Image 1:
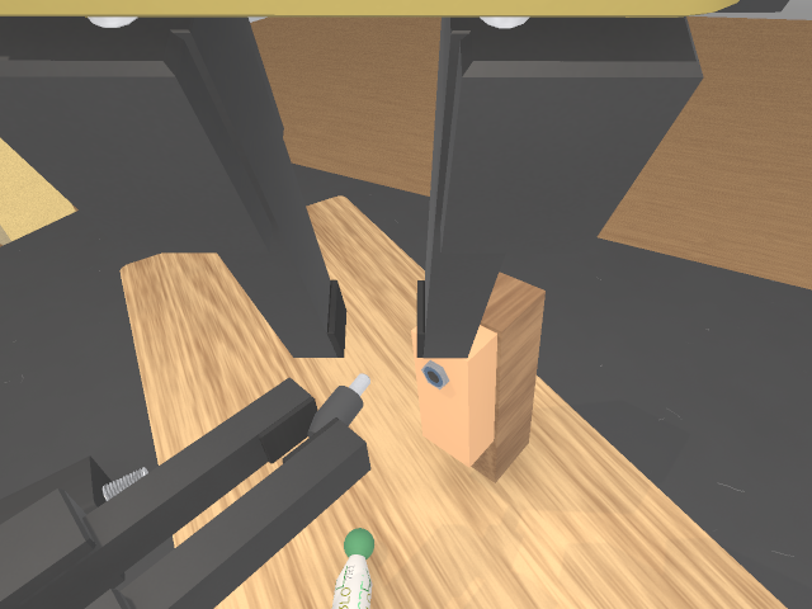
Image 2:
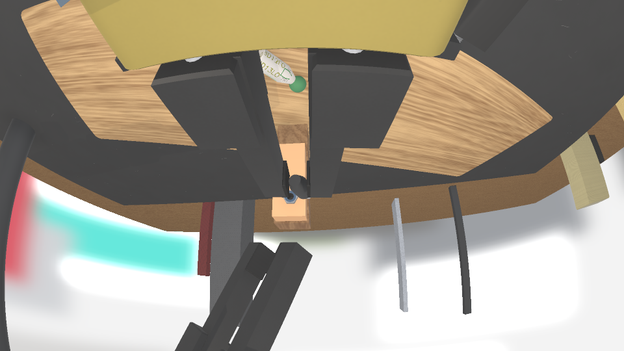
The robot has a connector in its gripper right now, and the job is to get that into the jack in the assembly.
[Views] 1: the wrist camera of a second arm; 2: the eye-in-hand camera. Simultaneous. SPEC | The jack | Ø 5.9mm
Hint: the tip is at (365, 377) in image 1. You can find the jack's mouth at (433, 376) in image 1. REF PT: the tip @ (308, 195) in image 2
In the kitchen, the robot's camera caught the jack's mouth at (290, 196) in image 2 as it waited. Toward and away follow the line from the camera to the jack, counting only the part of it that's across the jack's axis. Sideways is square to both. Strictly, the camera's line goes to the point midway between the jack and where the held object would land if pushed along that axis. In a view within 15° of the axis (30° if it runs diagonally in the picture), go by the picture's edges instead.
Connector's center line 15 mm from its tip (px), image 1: (343, 405)
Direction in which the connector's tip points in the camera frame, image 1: [0.48, -0.60, 0.64]
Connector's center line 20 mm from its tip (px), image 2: (300, 186)
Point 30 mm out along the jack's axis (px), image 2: (285, 183)
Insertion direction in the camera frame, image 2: [0.04, 0.39, 0.92]
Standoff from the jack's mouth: 21 mm
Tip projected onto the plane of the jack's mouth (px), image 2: (310, 203)
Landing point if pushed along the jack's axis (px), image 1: (401, 347)

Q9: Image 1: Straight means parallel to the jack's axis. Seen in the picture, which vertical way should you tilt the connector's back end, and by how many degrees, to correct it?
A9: Up, 11°

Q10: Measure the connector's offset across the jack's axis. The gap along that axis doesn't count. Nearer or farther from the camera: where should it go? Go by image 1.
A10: nearer

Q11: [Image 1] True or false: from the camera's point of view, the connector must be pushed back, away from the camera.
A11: False

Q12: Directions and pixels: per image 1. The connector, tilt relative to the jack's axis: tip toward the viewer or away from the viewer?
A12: Away

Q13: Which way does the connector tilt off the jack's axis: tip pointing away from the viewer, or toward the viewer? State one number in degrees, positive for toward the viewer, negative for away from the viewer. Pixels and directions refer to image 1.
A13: -7

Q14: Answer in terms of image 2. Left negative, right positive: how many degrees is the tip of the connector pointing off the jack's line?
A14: 13°

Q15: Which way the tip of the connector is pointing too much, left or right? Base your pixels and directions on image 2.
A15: It points too much to the right.
